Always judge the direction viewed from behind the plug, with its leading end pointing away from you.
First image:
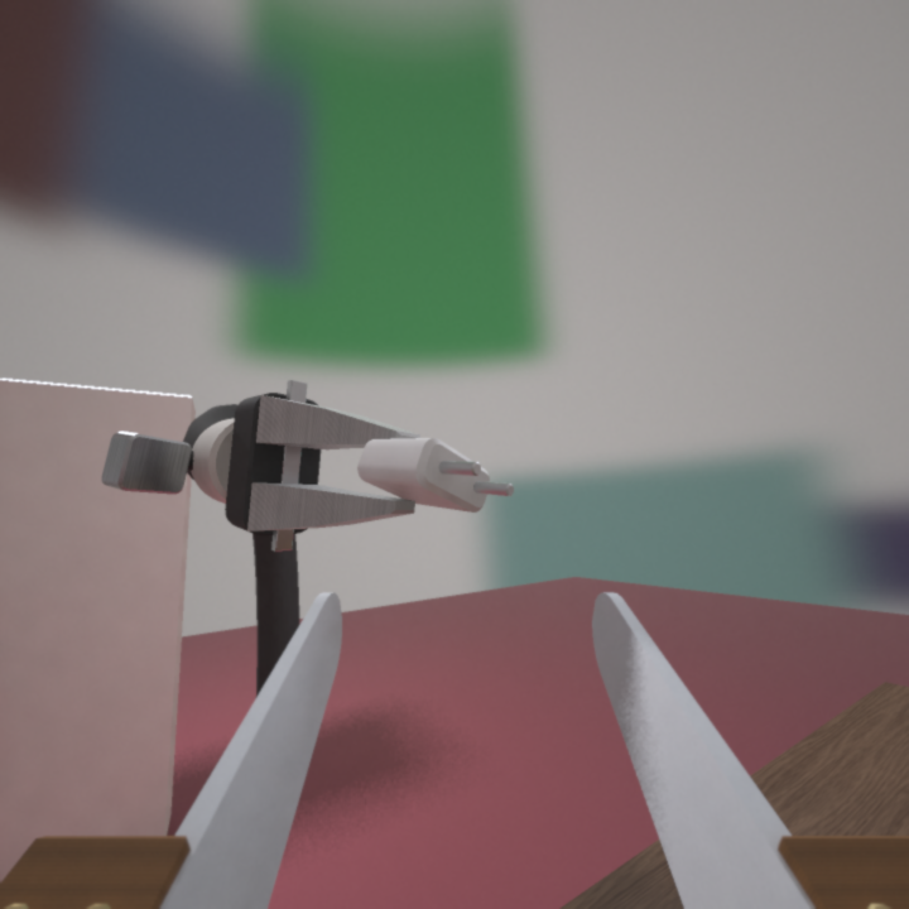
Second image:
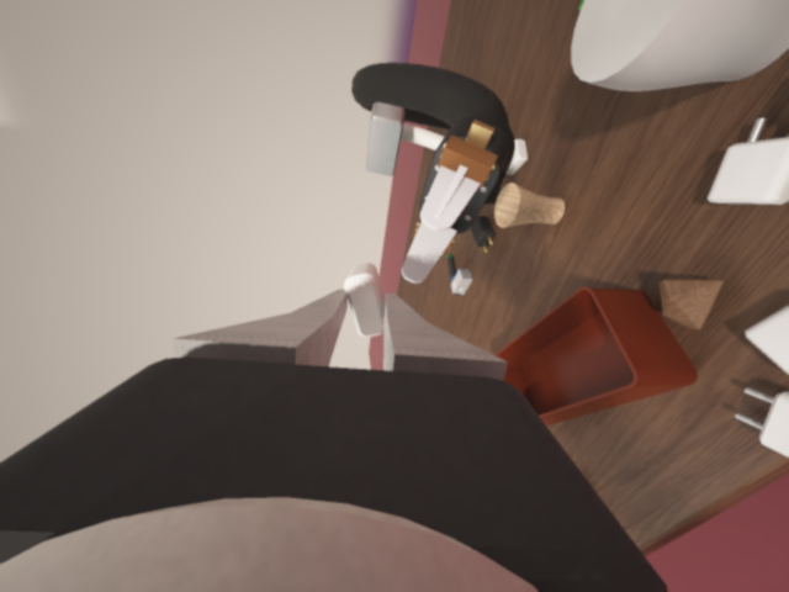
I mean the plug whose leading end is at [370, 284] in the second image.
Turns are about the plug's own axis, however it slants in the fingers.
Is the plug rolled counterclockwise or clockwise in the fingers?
Counterclockwise
